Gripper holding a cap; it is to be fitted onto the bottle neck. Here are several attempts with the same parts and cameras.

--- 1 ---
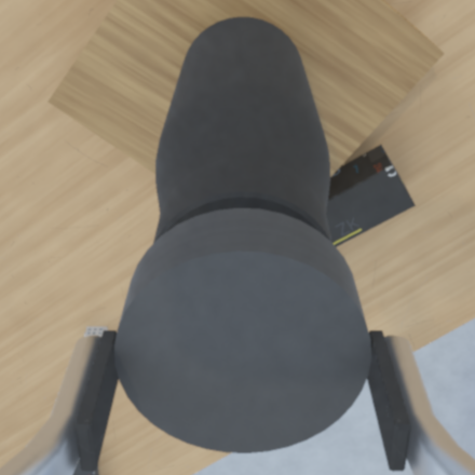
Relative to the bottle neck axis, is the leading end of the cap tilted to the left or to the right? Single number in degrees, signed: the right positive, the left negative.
0
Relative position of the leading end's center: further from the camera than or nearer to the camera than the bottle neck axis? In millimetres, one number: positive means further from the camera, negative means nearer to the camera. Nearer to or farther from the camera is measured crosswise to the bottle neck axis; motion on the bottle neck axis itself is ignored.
0.0
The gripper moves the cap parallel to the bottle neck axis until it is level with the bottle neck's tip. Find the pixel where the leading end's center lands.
(242, 278)
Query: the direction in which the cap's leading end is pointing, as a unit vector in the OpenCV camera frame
[0.00, -0.42, 0.91]

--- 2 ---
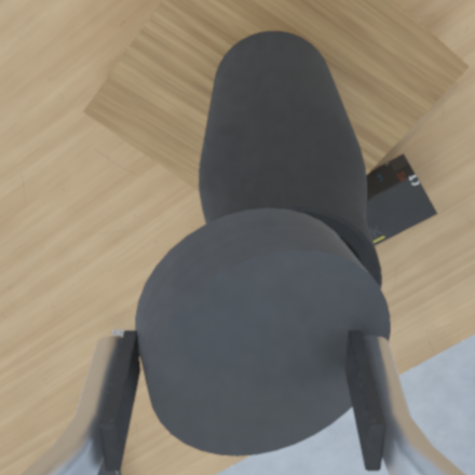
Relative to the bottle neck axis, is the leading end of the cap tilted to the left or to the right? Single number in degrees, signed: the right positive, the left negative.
-17
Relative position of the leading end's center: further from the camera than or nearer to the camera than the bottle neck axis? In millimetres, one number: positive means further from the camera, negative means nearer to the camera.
-6.3
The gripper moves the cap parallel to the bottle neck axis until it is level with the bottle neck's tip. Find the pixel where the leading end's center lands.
(250, 262)
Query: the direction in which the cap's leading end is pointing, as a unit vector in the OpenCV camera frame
[-0.29, -0.41, 0.86]

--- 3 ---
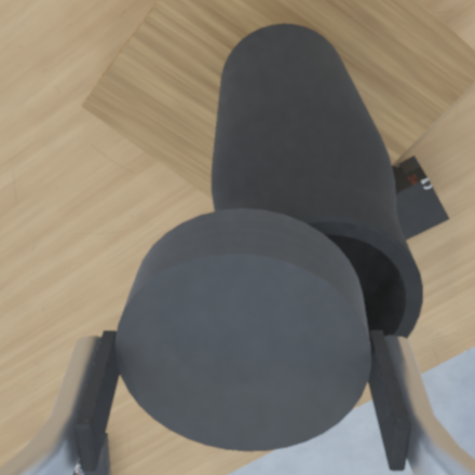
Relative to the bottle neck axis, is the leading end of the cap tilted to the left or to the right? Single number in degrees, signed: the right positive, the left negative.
+4
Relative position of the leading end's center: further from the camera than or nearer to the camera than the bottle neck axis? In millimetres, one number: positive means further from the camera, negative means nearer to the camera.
-2.6
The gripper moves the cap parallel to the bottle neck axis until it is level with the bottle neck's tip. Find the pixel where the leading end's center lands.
(246, 300)
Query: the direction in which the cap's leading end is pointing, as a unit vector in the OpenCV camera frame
[0.07, -0.44, 0.89]

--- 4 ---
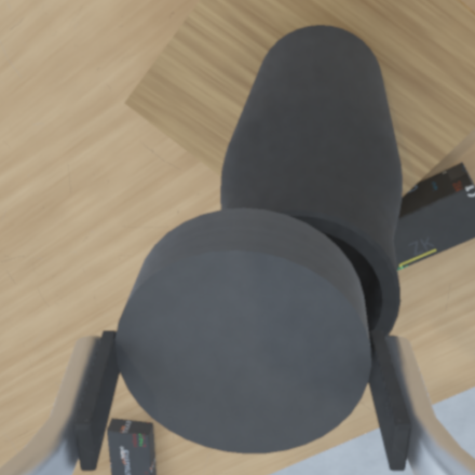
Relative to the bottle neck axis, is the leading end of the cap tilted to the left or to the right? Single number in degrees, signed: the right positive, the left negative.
-3
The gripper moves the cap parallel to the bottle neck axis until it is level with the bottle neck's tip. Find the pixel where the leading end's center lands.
(251, 292)
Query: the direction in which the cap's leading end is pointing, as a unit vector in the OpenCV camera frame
[0.09, -0.41, 0.91]

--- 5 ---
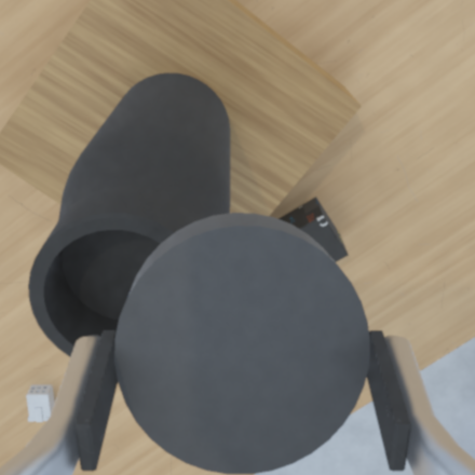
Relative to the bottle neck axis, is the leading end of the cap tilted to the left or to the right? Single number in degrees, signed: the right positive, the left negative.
0
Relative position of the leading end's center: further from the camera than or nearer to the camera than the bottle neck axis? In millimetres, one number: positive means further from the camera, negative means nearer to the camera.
-6.6
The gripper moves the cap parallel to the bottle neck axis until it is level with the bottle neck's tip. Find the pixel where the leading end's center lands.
(238, 284)
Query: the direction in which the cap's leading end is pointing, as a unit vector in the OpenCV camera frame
[-0.06, -0.09, 0.99]

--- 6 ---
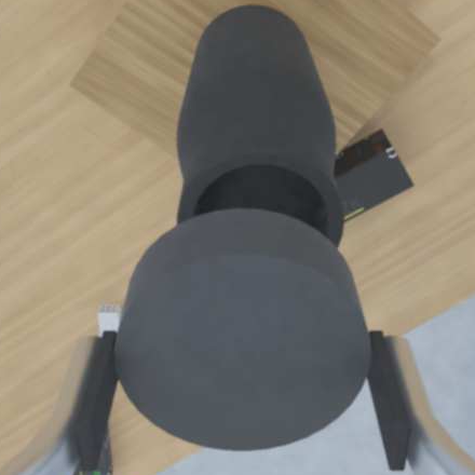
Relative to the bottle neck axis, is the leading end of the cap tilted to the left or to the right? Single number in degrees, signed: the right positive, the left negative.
-1
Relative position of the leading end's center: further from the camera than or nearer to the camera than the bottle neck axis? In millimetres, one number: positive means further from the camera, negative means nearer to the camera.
+0.6
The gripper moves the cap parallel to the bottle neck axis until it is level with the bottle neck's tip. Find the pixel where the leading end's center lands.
(242, 229)
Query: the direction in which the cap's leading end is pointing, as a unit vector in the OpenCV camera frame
[-0.01, -0.44, 0.90]

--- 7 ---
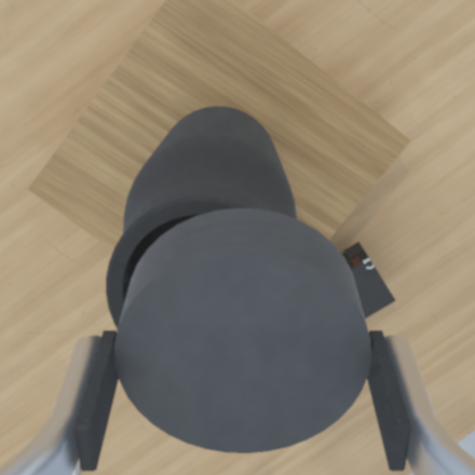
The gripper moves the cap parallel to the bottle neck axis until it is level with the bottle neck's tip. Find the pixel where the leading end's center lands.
(242, 292)
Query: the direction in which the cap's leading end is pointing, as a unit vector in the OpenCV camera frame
[0.00, -0.42, 0.91]

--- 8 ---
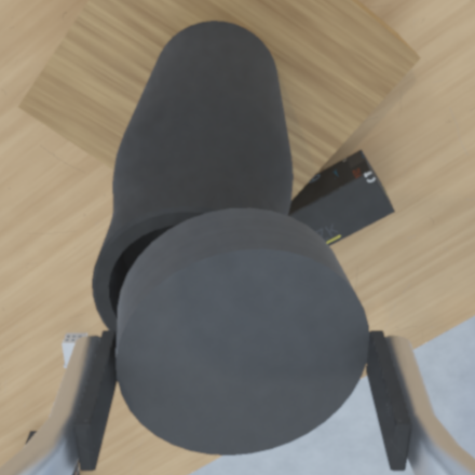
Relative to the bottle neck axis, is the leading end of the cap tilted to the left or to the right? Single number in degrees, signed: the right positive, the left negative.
-9
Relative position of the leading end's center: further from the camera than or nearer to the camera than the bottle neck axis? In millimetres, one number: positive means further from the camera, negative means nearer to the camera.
-0.9
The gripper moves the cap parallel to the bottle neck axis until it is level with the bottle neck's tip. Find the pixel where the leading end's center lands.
(234, 293)
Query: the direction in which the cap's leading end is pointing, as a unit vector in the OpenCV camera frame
[-0.15, -0.40, 0.90]
